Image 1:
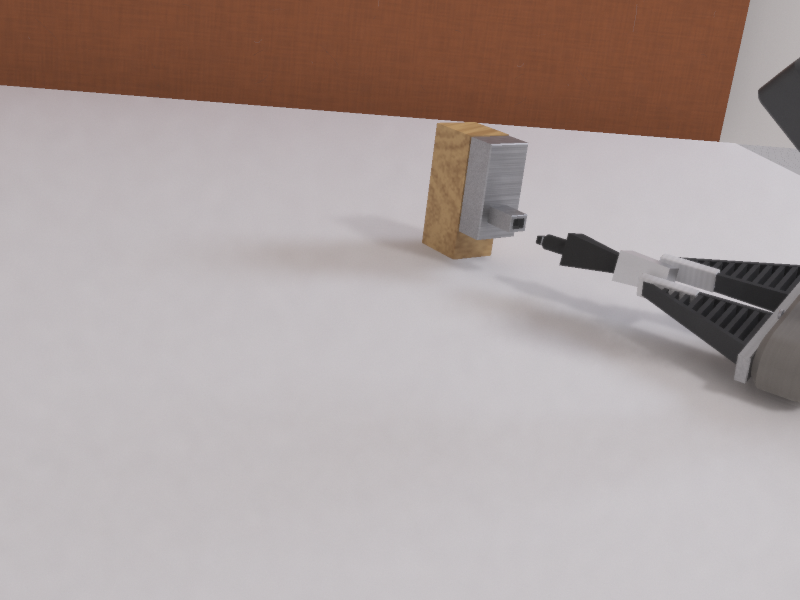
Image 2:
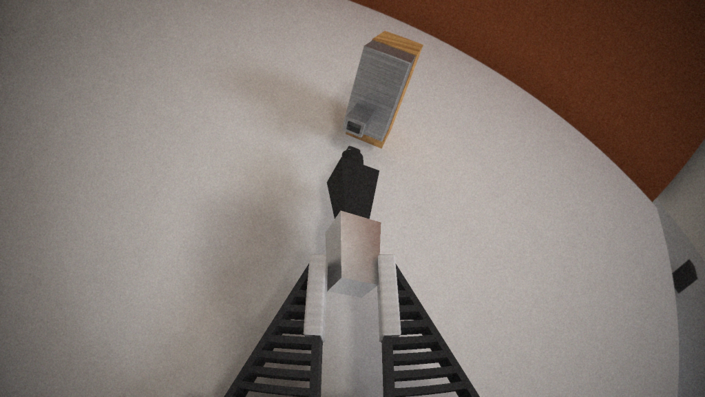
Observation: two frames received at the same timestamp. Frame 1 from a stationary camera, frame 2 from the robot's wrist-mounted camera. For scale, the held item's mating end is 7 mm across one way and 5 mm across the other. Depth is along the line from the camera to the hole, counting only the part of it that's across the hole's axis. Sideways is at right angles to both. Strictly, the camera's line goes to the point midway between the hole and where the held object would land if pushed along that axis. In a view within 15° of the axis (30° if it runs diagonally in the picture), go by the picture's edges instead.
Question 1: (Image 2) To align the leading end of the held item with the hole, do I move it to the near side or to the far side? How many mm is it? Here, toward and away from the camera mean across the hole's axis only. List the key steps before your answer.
Image 2: tip at (352, 150), hole at (353, 127)
Image 1: tip at (538, 239), hole at (518, 223)
Let g be the gap along the axis, d the offset away from image 2's camera, and s the offset to the right in image 2
s ≈ 6.4 mm
In image 2 it looks 10.2 mm out along the axis: 0.56 g + 0.83 d - 0.03 s = 10.2
In image 1 it looks 3.1 mm across the axis (down is positive): 0.99 d - 0.14 s = 3.1
Solving: g = 12.6 mm, d = 4.0 mm
Final answer: Near side, 4.0 mm

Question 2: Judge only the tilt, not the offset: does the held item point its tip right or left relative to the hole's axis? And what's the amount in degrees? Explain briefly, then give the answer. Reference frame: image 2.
Tip at (352, 150)
50 mm back along its center line: (352, 226)
If it were straight, that would be at (313, 213)
The difference has a component of 39.8 px right
At about 2.4 px/mm, that's 39.8 / 2.4 = 16.6 mm
Its tail end leans asin(16.6 / 50) = 19° that way, so its tip points left
Final answer: Left, 19°

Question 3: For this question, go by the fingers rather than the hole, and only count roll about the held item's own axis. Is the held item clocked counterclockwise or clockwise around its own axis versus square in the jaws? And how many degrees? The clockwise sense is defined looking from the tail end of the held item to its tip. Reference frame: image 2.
Clockwise, 25°

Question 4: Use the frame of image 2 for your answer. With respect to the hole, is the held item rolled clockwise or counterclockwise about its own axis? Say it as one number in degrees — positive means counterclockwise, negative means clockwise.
-12
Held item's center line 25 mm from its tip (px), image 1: (578, 251)
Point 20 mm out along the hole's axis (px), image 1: (542, 234)
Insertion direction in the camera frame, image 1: [-0.56, -0.35, 0.75]
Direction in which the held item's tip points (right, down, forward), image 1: [-0.80, -0.30, 0.51]
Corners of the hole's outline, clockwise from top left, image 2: (348, 120), (361, 125), (358, 134), (345, 129)
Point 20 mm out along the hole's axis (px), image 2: (340, 145)
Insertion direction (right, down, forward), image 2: [0.33, -0.64, 0.69]
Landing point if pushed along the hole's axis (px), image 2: (359, 138)
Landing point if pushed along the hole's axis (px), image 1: (524, 232)
